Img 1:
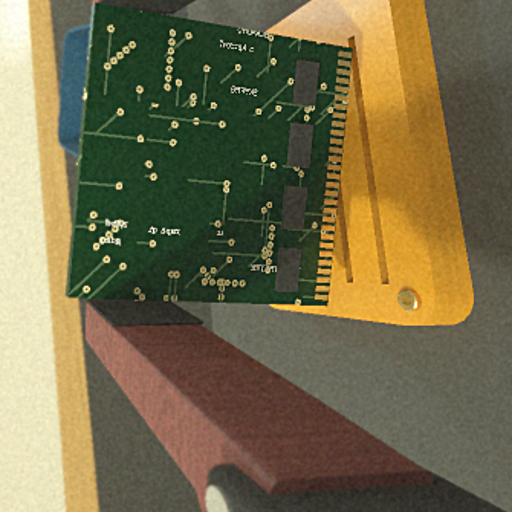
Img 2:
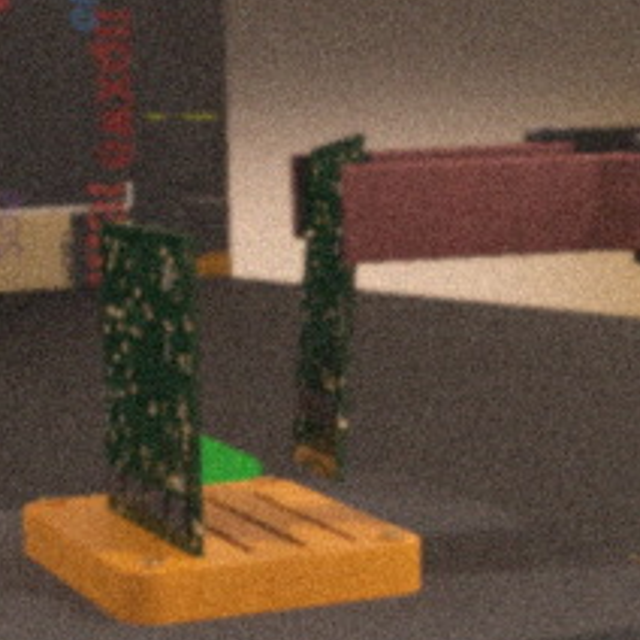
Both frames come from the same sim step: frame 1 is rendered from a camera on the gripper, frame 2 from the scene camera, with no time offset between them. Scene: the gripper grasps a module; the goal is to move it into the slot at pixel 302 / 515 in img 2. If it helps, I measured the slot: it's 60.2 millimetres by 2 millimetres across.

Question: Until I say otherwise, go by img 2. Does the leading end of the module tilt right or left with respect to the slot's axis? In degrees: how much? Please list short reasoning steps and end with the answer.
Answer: Leading end at [316, 471]
50 mm back along its center line: [331, 215]
If it were straight, that would be at [309, 214]
The difference has a component of 22.1 px right
At about 5.16 px/mm, that's 22.1 / 5.16 = 4.3 mm
Its rear end leans asin(4.3 / 50) = 5° that way, so its leading end points left
Answer: 5° left
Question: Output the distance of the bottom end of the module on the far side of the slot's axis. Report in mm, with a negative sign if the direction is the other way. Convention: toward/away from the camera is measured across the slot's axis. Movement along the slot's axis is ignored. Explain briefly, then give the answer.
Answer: Img 2: leading end at [316, 471], slot at [302, 515]
Img 1: leading end at [338, 177], slot at [367, 155]
Let g be the gap along the axis, d the offset away from img 2's camera, and s the offset to the right in img 2
s ≈ 2.9 mm
In img 2 it looks 8.5 mm out along the axis: 0.98 g + 0.18 d = 8.5
In img 1 it looks 5.3 mm across the axis (down is positive): -0.99 d + 0.11 s = 5.3
Solving: g = 9.6 mm, d = -5.0 mm
Answer: -5.0
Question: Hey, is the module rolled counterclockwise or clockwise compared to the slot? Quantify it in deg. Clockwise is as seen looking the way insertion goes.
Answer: 12° clockwise
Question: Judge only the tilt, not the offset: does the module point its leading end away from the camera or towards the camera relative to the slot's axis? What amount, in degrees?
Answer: 5° towards
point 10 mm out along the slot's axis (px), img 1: [329, 154]
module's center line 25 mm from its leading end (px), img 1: [245, 167]
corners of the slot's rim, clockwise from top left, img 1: [347, 40], [354, 37], [389, 281], [381, 281]
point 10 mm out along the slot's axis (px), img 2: [300, 465]
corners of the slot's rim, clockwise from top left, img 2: [249, 494], [258, 493], [360, 539], [350, 540]
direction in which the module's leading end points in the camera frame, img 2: [-0.05, 1.00, -0.05]
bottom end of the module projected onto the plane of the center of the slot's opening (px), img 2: [317, 519]
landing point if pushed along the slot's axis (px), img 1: [374, 177]
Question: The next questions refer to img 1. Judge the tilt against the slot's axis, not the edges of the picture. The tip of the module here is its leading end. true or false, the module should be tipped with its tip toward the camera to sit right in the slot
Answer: true
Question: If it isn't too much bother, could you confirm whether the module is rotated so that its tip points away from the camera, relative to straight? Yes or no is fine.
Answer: Yes
